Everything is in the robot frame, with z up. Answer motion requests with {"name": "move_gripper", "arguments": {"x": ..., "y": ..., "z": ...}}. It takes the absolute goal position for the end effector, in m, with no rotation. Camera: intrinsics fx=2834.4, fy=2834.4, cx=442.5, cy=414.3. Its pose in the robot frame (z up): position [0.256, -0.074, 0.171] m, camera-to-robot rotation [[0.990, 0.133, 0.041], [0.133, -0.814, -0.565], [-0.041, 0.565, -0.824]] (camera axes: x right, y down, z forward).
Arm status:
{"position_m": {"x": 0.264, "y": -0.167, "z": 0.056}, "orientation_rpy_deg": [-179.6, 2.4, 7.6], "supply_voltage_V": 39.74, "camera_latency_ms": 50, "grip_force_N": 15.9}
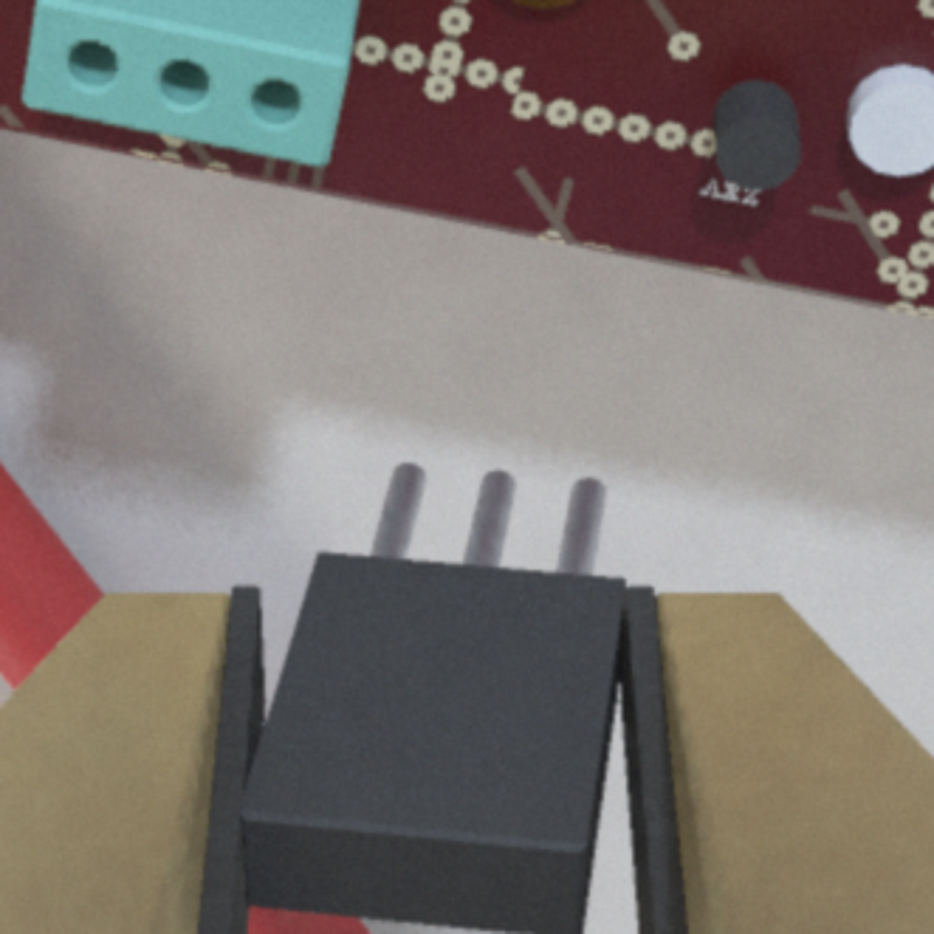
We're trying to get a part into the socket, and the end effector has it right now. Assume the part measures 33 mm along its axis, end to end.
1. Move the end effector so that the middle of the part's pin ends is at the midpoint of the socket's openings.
{"name": "move_gripper", "arguments": {"x": 0.244, "y": -0.149, "z": 0.048}}
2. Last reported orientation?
[-179.6, 2.4, 7.6]
